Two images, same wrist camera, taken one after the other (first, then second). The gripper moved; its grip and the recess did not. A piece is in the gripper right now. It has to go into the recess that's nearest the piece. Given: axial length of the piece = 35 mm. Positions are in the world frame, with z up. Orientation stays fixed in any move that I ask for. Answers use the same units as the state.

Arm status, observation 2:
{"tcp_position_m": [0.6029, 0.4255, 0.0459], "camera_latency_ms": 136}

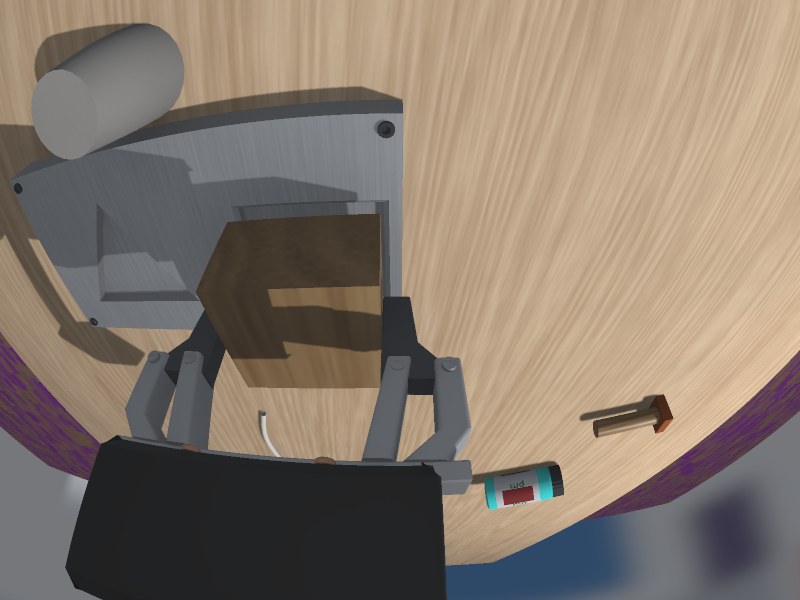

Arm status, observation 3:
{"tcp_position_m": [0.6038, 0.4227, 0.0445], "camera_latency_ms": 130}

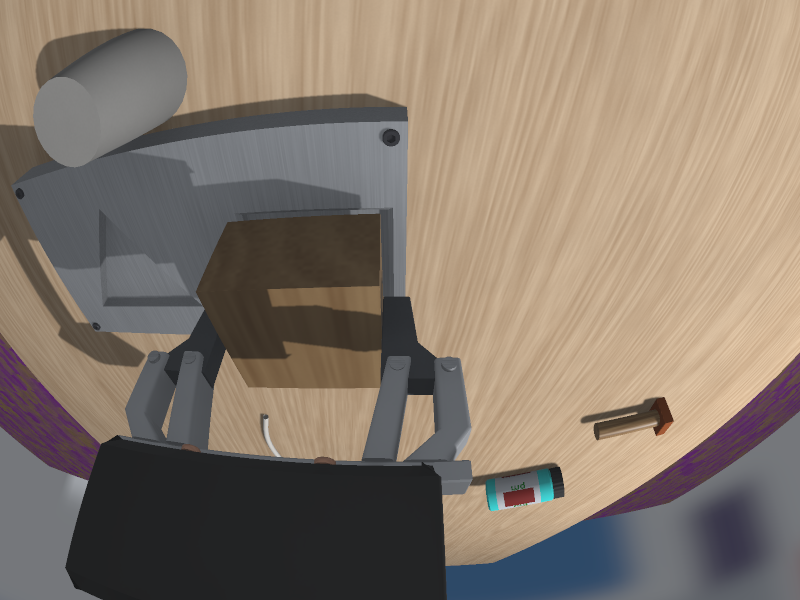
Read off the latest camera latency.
130 ms
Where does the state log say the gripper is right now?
[0.6038, 0.4227, 0.0445]
